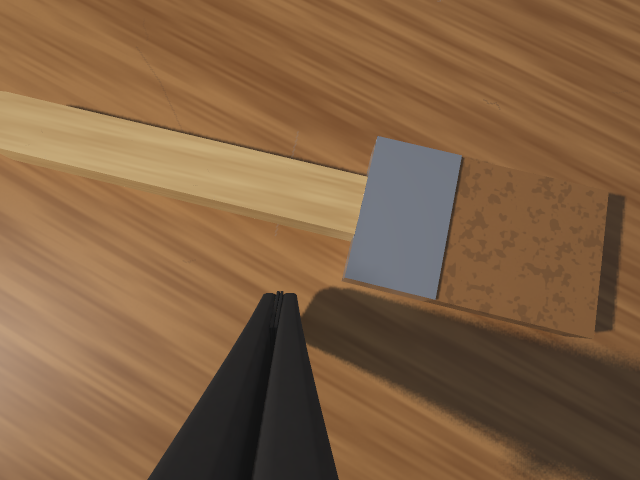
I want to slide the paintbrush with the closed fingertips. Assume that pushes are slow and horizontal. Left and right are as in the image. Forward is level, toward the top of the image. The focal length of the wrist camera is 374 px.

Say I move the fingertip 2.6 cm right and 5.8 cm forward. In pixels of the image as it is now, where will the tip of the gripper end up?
(367, 128)

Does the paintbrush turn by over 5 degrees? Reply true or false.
true
